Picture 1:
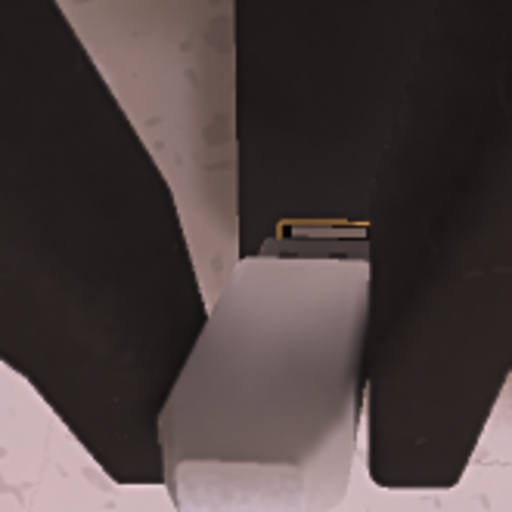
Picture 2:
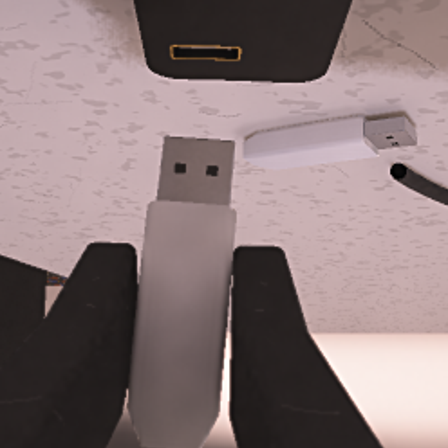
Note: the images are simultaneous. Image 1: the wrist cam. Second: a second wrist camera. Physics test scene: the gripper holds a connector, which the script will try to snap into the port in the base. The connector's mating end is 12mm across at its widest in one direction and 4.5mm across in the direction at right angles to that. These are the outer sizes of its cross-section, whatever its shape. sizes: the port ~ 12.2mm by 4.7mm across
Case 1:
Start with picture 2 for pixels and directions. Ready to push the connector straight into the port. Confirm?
No. Tilt the connector's rear end 3 degrees right, pivoting on its leading end. Shift the connector 5.5 mm away from the camera. Then guide it straight in.
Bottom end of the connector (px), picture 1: (319, 257)
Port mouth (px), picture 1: (328, 240)
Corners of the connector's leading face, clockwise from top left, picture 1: (265, 237), (374, 240), (373, 278), (266, 275)
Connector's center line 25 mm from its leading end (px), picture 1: (288, 349)
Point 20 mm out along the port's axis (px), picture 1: (320, 301)
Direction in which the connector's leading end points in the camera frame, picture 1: [0.09, -0.54, 0.84]
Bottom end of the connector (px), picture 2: (200, 142)
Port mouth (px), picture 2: (205, 52)
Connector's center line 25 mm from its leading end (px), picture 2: (185, 286)
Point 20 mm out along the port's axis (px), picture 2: (201, 151)
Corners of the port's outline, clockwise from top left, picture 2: (172, 46), (238, 47), (238, 59), (173, 57)
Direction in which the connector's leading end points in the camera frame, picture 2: [0.08, -0.99, 0.13]
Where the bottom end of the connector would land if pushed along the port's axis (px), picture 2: (204, 38)
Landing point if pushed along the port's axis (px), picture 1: (328, 200)

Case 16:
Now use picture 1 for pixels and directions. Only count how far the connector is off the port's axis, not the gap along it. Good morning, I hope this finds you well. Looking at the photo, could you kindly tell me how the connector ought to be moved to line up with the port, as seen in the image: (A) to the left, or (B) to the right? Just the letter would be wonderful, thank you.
B
